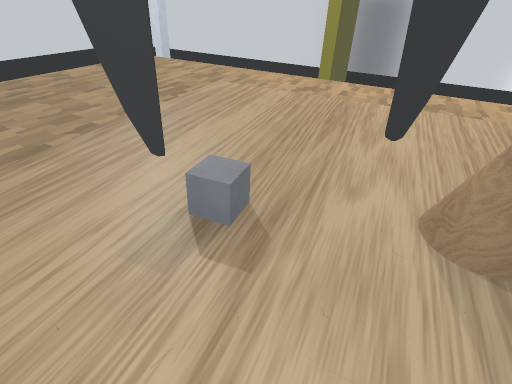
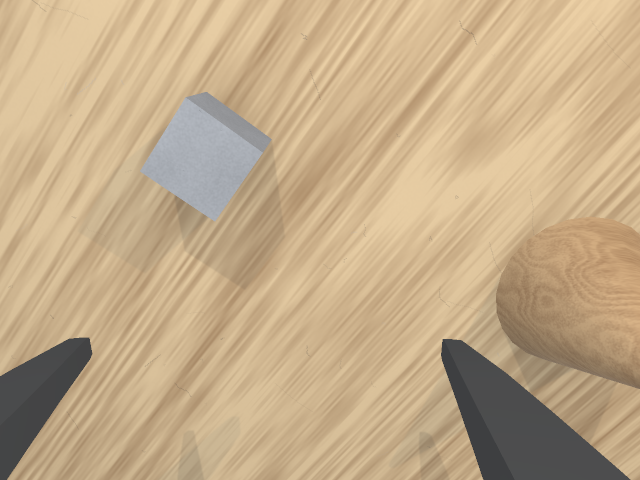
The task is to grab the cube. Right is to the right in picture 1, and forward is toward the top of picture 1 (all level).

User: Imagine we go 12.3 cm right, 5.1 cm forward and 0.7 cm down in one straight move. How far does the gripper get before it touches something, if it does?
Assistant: All the way
